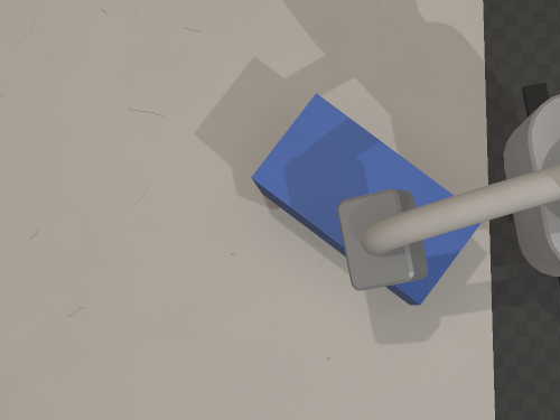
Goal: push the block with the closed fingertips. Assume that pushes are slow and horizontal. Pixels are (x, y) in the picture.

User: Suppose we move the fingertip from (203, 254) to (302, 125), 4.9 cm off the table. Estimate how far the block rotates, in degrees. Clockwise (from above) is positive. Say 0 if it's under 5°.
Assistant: 33
